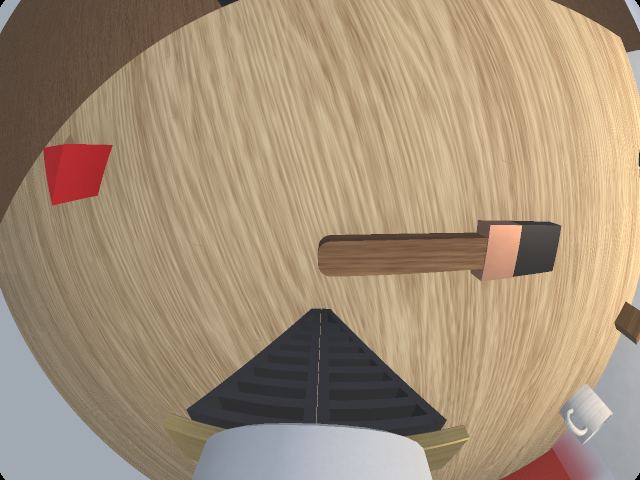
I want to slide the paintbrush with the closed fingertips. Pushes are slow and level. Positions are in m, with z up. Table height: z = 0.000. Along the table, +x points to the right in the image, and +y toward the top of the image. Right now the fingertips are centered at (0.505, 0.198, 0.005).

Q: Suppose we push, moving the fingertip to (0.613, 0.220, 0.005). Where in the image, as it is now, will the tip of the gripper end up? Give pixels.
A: (493, 276)

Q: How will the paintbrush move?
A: It slides along with almost no turn.

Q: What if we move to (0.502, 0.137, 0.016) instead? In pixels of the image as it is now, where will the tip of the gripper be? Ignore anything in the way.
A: (316, 398)
